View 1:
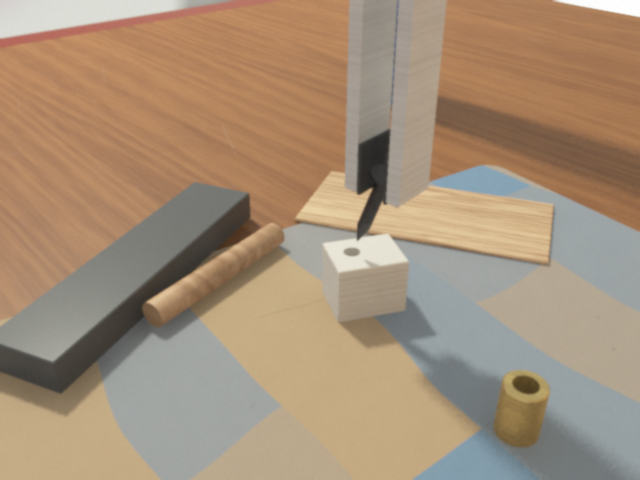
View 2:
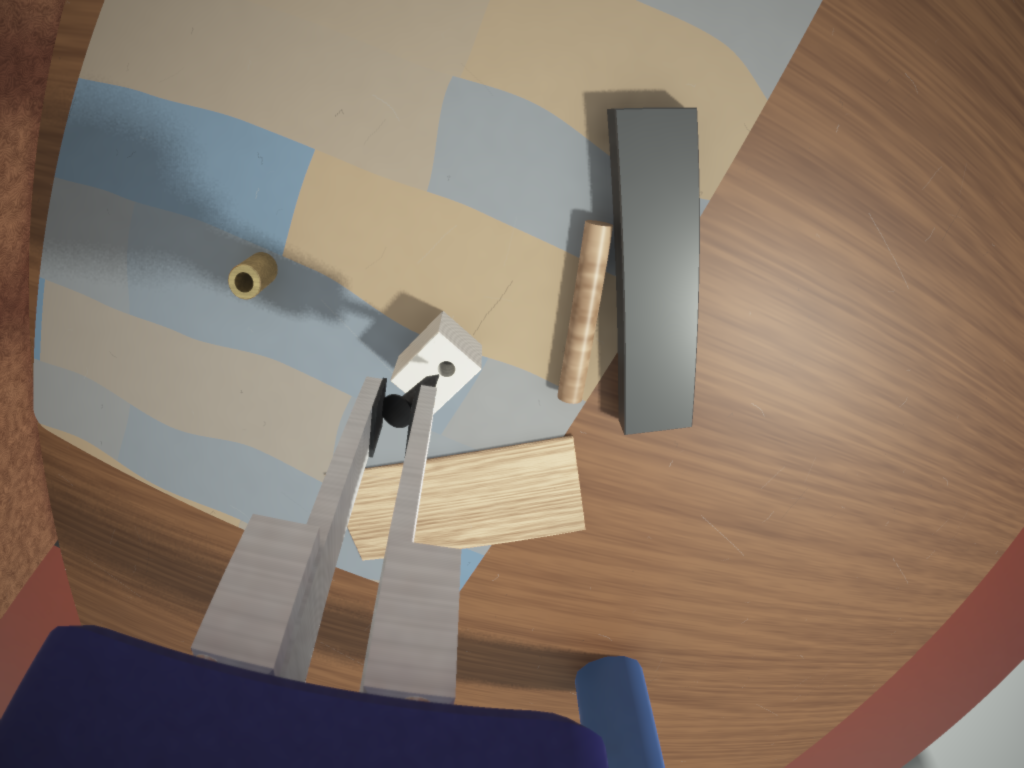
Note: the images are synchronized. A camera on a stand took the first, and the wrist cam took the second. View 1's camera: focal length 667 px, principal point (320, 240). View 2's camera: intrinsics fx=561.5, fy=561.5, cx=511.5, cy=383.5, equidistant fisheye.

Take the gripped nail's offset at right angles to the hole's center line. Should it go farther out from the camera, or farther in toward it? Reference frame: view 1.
Farther out from the camera, 2 mm.
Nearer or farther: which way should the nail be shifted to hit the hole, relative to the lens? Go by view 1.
Farther
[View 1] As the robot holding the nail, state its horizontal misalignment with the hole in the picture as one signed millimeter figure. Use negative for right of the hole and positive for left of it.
-2 mm
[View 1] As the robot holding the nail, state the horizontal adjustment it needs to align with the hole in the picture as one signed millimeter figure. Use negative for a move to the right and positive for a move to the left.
+2 mm
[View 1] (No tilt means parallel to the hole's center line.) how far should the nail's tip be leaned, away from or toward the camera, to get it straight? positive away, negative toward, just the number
-13°
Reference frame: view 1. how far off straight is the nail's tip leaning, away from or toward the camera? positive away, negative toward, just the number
+13°
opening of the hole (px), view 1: (351, 251)
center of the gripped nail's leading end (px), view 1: (357, 240)
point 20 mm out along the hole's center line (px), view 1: (353, 210)
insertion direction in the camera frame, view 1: [0.00, 0.86, 0.52]
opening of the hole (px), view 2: (446, 369)
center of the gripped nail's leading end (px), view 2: (438, 375)
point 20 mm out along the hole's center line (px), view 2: (442, 391)
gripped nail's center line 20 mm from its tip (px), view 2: (416, 394)
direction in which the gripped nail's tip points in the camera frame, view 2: [0.30, -0.37, 0.88]
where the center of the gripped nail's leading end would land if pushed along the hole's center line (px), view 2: (440, 367)
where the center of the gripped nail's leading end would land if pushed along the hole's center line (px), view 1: (356, 254)
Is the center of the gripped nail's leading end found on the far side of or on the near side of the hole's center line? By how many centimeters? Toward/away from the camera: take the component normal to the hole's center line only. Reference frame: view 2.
0.0 cm
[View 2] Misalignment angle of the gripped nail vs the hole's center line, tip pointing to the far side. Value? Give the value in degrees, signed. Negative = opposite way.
0
